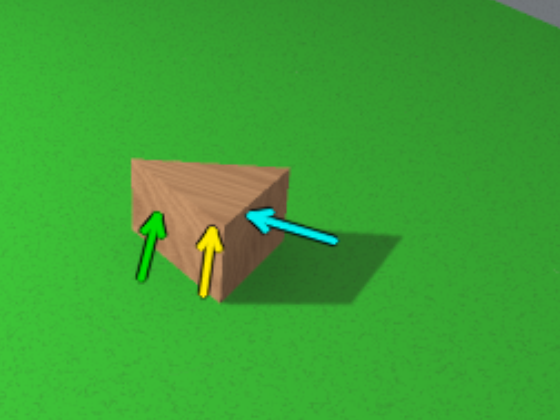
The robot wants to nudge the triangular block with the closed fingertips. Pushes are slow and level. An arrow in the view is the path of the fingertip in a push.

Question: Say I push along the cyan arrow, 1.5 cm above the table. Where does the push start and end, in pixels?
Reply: From [334, 240] to [251, 215]

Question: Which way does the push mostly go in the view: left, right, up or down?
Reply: left

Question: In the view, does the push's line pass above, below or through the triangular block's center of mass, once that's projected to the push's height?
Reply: Above it

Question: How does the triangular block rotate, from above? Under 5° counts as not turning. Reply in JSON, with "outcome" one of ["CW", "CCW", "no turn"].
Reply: {"outcome": "CCW"}
